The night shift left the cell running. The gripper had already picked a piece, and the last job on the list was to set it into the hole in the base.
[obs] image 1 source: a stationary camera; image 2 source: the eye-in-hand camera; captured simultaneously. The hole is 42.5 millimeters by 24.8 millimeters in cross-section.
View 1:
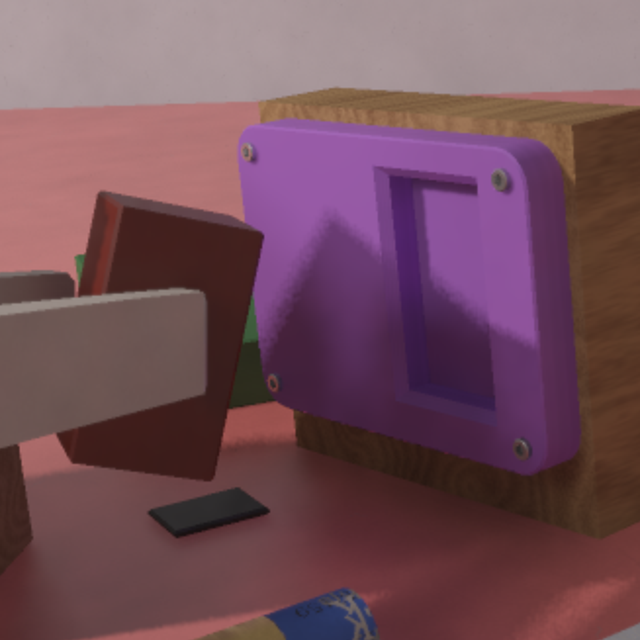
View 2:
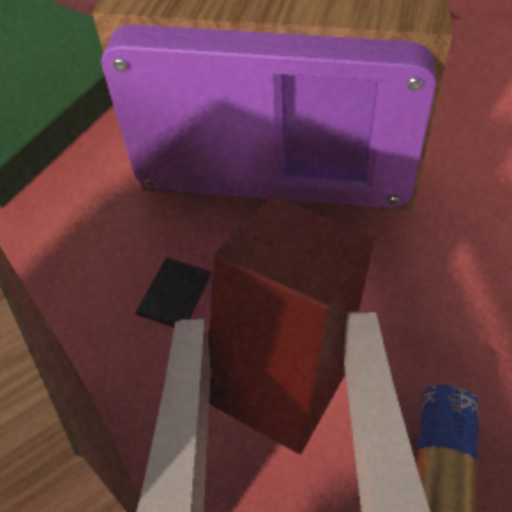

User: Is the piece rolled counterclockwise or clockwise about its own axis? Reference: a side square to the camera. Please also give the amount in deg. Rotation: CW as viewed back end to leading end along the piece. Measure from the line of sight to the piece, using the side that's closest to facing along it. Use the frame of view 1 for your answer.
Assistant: 8° clockwise

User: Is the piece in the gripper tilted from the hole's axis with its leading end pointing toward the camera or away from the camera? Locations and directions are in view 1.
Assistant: toward

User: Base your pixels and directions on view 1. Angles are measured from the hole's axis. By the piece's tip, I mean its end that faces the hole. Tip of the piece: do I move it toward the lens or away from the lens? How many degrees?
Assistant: Away from the lens, 17°

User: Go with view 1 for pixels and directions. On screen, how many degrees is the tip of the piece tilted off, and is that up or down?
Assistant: 25°, down

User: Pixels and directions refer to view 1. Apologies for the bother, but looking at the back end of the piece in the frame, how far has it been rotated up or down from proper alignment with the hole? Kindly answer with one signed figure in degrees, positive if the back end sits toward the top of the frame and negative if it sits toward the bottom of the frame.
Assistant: +25°

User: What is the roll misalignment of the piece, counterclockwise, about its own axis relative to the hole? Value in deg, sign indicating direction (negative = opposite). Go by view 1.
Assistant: -1

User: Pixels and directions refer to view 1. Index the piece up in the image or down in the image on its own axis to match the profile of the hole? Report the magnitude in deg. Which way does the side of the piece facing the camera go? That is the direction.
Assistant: 1° up

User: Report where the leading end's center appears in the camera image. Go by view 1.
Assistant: [224, 344]

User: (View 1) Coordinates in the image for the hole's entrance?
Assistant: [434, 294]

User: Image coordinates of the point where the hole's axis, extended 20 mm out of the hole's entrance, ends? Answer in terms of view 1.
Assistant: [350, 319]

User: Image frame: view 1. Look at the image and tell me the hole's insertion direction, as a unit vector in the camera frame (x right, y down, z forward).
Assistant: [0.73, -0.23, 0.64]

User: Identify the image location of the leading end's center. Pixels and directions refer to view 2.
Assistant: [311, 287]

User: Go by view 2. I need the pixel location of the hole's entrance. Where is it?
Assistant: [326, 137]

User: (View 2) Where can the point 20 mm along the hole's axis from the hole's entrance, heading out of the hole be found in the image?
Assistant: [321, 196]

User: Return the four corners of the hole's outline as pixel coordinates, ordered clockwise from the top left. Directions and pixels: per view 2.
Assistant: [280, 79], [378, 86], [365, 187], [283, 181]

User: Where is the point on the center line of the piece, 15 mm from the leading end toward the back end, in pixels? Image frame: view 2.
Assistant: [279, 330]

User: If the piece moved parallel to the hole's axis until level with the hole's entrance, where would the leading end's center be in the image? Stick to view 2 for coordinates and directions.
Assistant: [324, 133]

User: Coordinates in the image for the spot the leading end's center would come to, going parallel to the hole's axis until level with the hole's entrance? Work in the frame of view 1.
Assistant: [430, 284]
